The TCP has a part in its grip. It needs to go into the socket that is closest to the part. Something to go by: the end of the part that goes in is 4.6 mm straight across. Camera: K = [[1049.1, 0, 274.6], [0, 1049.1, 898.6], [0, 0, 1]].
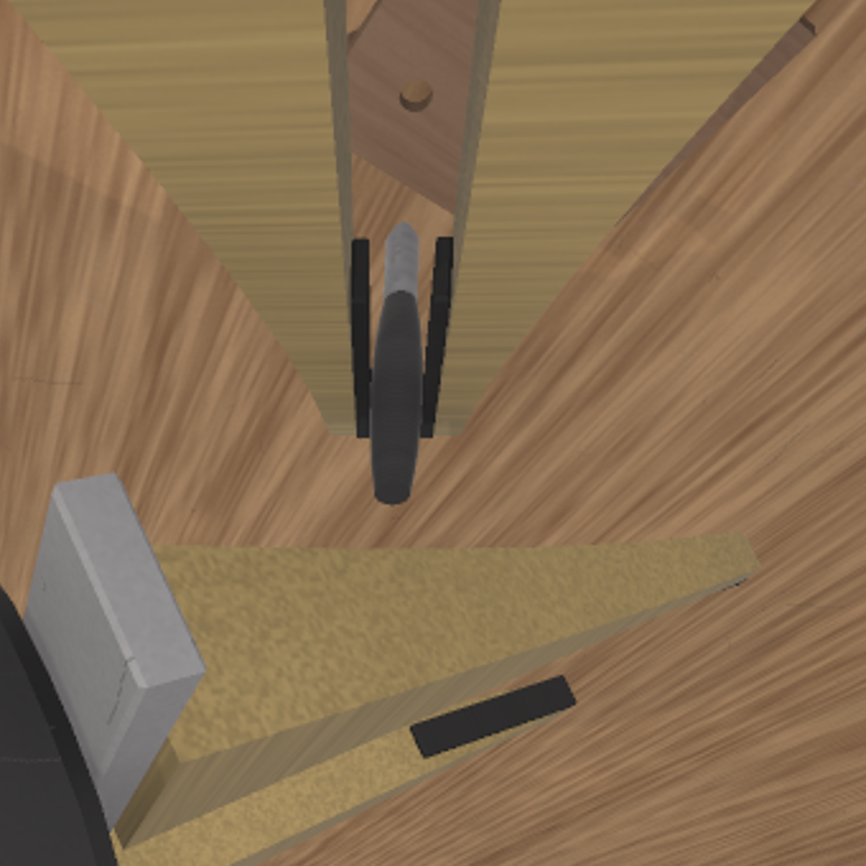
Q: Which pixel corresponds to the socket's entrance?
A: [415, 95]

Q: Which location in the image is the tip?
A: [403, 229]

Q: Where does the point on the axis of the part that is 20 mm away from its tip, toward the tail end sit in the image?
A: [398, 349]

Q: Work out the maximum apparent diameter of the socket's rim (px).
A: 34

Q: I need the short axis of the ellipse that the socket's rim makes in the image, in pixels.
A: 32

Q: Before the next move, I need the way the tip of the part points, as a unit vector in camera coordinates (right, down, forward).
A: [0.06, -0.97, 0.25]

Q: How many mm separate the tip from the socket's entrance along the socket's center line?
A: 25.0 mm

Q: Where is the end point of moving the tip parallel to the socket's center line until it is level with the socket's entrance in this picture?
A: [408, 90]

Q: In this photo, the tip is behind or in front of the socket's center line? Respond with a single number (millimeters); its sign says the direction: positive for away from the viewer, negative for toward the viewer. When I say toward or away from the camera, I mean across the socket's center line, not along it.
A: -0.8

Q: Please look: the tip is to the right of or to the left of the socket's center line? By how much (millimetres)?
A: 1.1 mm left
